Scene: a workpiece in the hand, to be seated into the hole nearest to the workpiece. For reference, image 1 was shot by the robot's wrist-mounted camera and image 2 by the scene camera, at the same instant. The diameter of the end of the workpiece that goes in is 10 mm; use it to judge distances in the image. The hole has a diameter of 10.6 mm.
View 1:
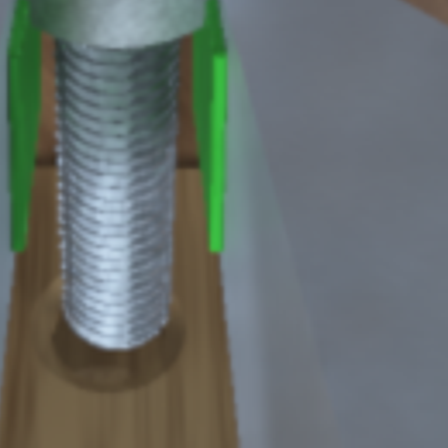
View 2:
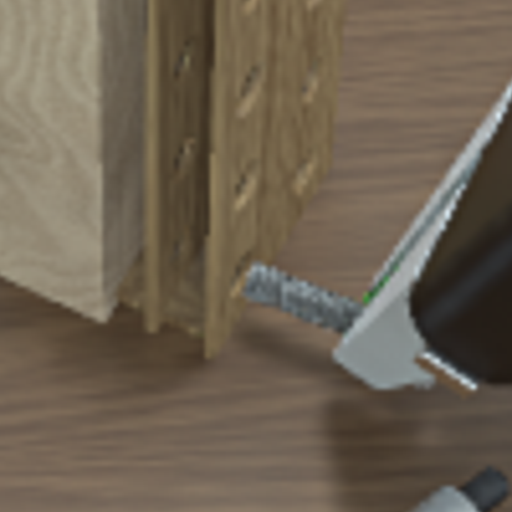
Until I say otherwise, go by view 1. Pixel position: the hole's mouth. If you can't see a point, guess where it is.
(107, 325)
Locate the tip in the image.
(117, 305)
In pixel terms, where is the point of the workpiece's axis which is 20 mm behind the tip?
(117, 166)
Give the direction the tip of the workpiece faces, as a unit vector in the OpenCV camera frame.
[0.00, 0.73, 0.69]
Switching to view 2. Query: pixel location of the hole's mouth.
(242, 272)
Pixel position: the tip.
(251, 279)
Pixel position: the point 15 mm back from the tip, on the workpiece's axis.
(305, 300)
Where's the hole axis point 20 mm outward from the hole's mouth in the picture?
(313, 303)
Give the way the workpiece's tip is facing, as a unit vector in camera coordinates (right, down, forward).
[-0.87, -0.30, 0.38]
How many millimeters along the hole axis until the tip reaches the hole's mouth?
2.8 mm
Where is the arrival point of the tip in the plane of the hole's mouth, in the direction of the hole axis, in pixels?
(241, 275)
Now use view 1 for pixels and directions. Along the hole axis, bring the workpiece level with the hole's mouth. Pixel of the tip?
(116, 323)
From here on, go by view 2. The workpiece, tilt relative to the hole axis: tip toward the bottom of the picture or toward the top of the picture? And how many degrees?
2° down
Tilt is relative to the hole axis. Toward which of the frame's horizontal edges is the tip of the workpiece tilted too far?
Toward the bottom edge
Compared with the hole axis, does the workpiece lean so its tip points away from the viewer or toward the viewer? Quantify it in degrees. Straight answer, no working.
1° away
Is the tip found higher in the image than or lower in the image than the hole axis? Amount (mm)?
0.8 mm lower
